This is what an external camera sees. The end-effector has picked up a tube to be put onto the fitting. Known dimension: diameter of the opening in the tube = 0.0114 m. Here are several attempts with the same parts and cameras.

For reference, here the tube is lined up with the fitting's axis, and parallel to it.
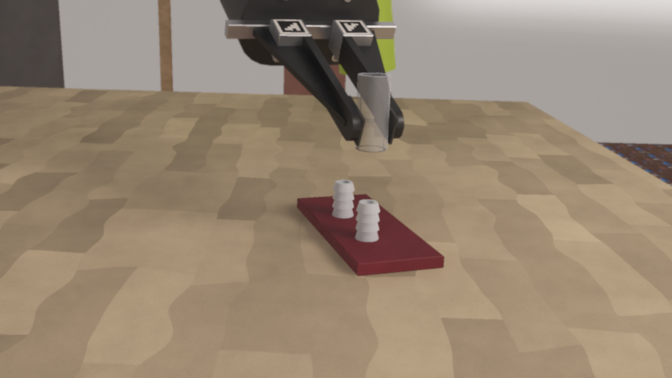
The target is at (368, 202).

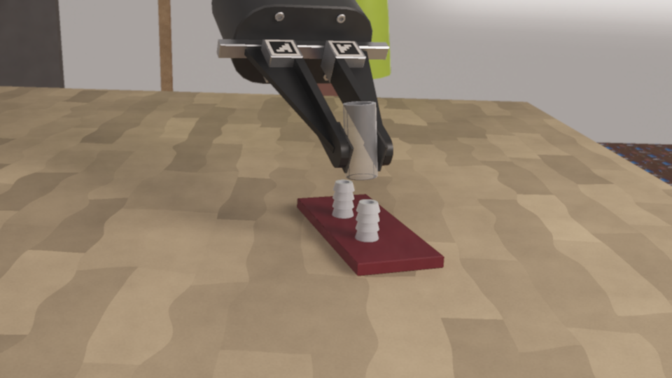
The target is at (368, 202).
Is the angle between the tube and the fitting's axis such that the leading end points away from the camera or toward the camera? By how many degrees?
toward, 2.3°
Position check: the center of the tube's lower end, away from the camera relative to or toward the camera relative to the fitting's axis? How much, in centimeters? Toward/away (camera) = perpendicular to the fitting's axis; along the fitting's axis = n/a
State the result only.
toward, 0.25 cm
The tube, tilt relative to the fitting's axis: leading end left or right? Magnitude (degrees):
right, 4.2°
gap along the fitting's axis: 1.26 cm

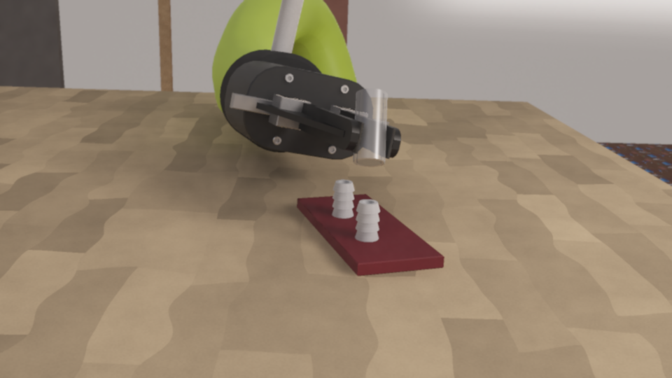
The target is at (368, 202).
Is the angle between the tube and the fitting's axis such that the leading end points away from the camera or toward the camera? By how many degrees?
toward, 29.4°
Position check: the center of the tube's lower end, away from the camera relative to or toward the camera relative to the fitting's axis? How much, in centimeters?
away, 0.20 cm
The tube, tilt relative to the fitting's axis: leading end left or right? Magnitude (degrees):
right, 0.4°
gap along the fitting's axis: 1.82 cm

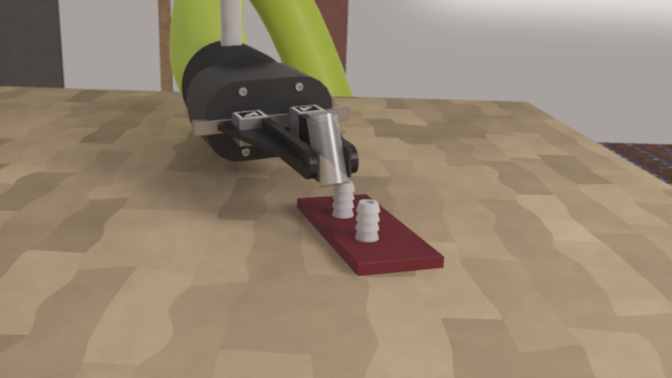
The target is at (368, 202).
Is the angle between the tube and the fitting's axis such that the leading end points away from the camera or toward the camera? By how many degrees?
toward, 18.7°
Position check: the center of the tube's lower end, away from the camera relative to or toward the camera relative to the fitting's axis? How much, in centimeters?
away, 1.30 cm
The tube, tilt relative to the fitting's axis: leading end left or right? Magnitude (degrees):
right, 11.4°
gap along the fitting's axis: 0.38 cm

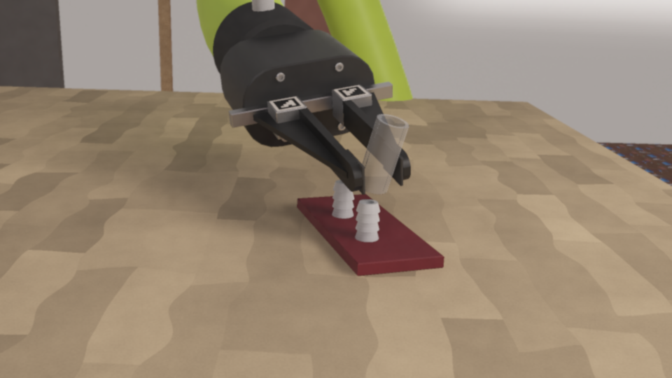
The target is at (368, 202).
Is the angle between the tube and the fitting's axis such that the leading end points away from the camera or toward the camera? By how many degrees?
away, 9.4°
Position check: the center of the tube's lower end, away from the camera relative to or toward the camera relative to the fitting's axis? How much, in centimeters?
away, 0.10 cm
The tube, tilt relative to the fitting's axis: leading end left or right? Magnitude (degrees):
left, 13.9°
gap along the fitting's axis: 0.71 cm

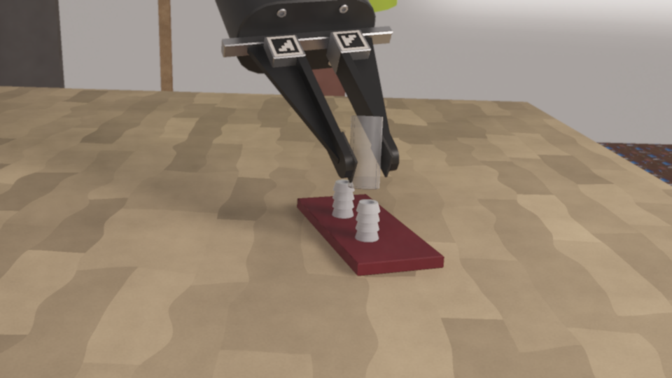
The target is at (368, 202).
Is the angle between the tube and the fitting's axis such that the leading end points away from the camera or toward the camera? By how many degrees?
toward, 10.7°
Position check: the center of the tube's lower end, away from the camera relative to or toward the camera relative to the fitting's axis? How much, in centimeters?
away, 0.56 cm
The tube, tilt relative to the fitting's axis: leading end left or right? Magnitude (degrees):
left, 0.2°
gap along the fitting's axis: 0.51 cm

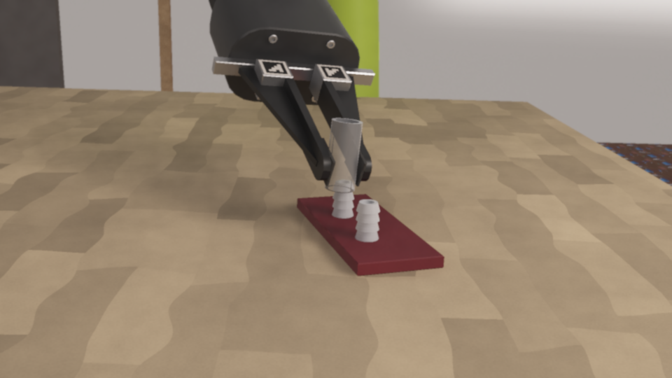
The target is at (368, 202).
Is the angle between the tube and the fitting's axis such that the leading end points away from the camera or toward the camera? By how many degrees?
toward, 2.2°
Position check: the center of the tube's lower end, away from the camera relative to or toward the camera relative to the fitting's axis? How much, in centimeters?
away, 1.59 cm
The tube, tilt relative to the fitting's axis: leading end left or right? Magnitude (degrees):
left, 4.5°
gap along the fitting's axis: 0.11 cm

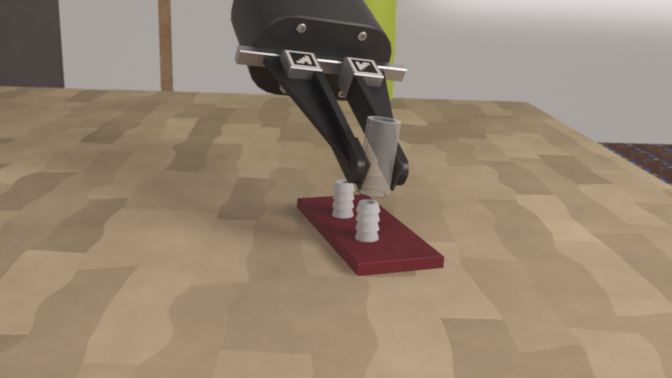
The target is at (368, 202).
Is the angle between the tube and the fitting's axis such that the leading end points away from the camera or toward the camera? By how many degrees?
toward, 1.9°
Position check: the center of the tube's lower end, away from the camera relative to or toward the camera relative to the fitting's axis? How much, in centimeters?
toward, 0.95 cm
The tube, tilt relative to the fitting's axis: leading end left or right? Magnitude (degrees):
left, 6.3°
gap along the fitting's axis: 0.72 cm
